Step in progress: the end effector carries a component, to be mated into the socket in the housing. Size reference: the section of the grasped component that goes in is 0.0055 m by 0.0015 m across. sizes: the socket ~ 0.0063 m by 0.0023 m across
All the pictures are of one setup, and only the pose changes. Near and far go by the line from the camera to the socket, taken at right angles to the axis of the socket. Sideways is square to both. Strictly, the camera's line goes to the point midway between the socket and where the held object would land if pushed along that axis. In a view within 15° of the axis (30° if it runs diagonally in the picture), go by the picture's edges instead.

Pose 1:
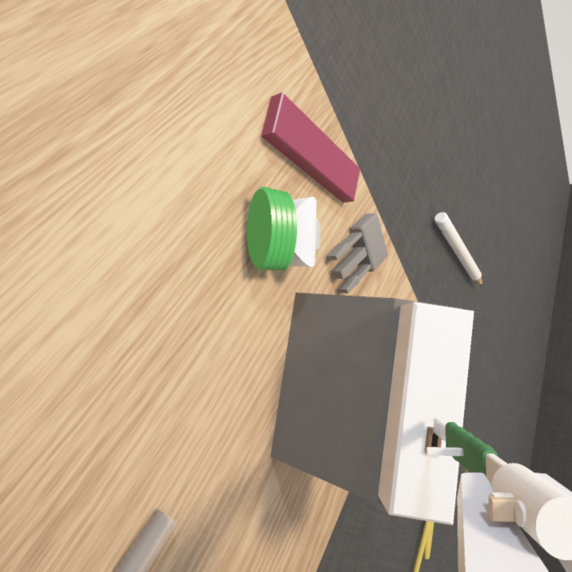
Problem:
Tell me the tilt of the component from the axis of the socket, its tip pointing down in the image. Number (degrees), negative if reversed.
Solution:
-1.9

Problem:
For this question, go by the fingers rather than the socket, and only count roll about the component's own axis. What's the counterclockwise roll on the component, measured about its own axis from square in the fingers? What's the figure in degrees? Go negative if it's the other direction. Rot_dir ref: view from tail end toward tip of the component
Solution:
0.1

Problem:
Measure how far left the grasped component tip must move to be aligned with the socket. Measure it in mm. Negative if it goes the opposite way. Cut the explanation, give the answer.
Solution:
-0.1

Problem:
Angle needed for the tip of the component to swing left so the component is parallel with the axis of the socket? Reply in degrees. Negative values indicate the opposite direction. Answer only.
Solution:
2.5

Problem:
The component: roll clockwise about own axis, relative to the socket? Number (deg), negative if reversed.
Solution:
-8.6

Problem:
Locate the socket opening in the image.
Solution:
[434, 441]

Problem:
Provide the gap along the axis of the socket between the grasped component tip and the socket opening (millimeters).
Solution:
1.6 mm

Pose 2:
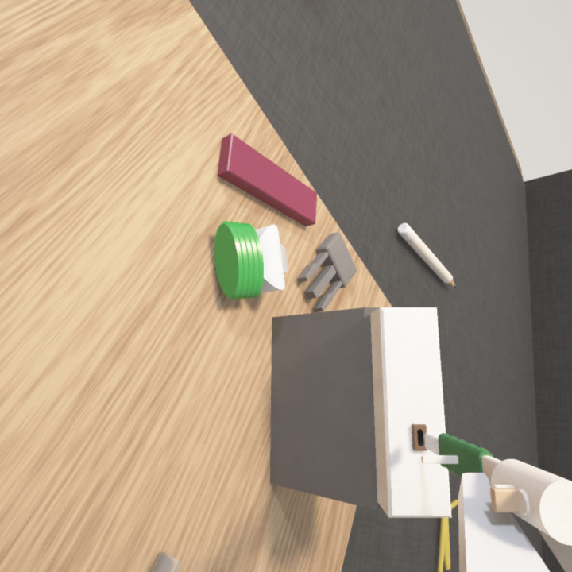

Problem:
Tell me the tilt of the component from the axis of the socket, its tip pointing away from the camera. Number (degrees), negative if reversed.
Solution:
0.0

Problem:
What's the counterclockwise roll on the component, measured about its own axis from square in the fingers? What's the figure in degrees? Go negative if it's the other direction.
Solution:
0.0

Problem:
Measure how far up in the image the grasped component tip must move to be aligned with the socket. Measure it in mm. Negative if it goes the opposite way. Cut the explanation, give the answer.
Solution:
0.0

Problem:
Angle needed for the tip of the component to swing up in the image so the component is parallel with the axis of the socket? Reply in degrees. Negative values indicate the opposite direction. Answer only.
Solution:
0.0

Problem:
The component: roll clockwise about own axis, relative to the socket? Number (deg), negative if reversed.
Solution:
0.0

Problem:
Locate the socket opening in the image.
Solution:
[420, 437]

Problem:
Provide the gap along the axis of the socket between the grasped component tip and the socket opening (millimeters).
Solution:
6.8 mm

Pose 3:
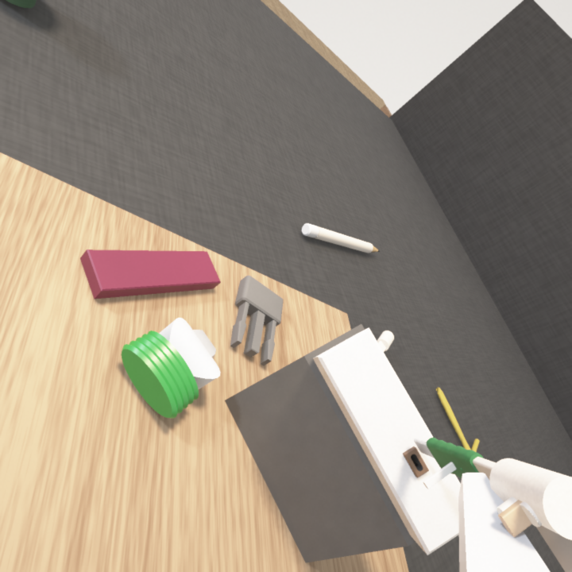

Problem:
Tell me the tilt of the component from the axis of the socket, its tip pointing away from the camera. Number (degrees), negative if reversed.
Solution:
-0.9

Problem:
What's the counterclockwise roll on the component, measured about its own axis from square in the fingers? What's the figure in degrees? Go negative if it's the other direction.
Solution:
31.0

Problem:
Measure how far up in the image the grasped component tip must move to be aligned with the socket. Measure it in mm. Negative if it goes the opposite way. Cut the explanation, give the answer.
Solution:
-5.7

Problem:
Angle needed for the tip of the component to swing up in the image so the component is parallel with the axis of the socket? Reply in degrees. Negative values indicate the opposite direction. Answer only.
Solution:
1.5

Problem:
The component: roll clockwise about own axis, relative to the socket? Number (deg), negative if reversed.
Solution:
-2.1

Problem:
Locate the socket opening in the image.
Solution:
[416, 462]

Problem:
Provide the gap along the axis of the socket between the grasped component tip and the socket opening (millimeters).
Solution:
1.7 mm
